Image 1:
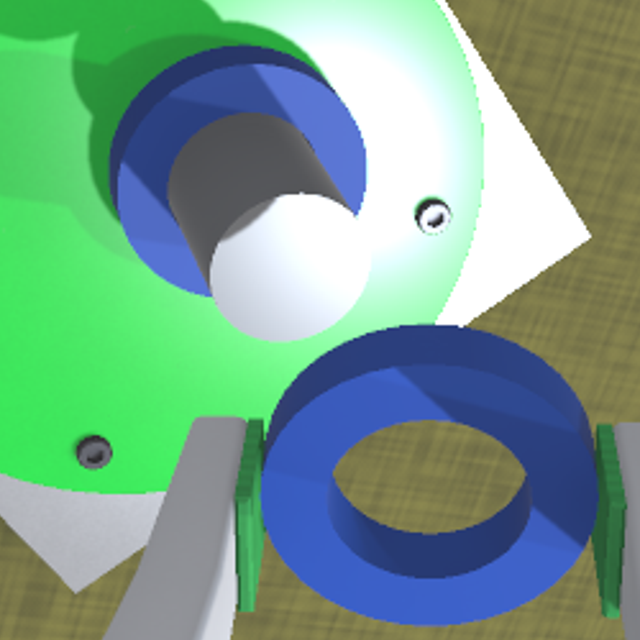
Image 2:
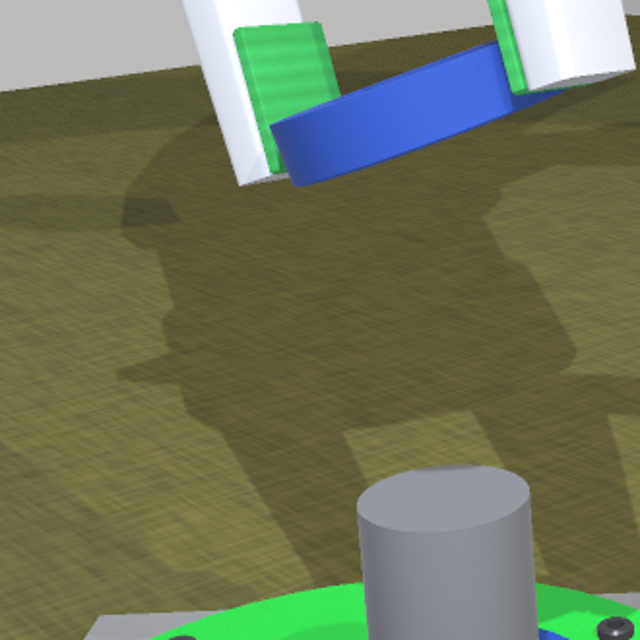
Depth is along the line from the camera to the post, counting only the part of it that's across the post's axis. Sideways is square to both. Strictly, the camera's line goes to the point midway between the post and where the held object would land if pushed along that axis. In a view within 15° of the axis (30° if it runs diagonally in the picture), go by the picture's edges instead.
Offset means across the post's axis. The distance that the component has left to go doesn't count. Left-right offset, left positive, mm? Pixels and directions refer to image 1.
-3.2 mm

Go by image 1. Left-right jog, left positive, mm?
3.2 mm

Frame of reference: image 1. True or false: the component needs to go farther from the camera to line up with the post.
False

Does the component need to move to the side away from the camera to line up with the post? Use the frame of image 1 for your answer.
No

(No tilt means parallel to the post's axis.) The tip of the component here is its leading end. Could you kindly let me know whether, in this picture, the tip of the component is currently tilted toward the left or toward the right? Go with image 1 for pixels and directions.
The tip is tilted toward the right.
